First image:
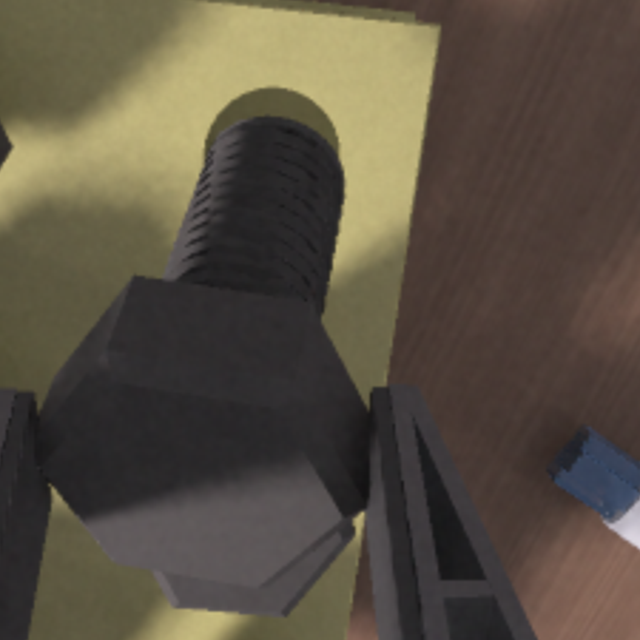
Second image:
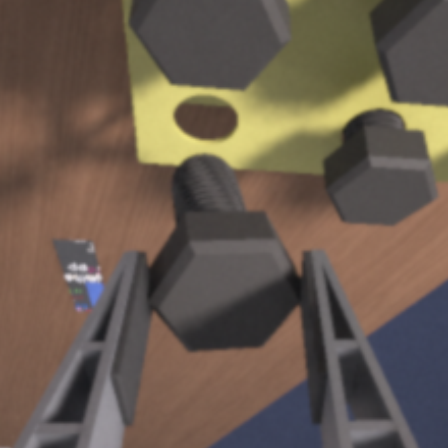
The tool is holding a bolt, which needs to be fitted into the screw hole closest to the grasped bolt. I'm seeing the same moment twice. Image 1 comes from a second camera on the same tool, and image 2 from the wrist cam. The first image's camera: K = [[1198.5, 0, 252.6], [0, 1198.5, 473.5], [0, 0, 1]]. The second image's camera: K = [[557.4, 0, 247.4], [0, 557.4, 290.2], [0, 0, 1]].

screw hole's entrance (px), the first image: (272, 159)
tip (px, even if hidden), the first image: (274, 178)
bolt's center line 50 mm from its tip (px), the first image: (206, 434)
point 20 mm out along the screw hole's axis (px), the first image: (274, 182)
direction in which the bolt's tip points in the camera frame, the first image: [0.16, -0.71, 0.68]
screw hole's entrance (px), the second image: (205, 120)
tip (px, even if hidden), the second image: (203, 182)
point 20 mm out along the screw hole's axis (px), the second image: (203, 168)
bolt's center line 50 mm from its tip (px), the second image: (225, 281)
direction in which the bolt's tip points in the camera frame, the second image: [-0.16, -0.61, 0.77]
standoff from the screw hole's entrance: 24 mm
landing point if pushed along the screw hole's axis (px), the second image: (205, 123)
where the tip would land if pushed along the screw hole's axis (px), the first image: (272, 150)

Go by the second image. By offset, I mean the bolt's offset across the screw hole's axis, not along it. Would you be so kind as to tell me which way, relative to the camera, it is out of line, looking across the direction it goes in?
Away from the camera

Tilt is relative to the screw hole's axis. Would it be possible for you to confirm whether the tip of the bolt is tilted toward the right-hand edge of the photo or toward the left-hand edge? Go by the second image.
It is tilted toward the left-hand edge.

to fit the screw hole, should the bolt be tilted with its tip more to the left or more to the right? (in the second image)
right

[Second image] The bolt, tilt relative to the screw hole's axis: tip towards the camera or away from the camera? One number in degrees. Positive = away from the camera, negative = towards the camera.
23

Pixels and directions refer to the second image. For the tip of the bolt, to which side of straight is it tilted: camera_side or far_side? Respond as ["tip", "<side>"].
["tip", "far_side"]
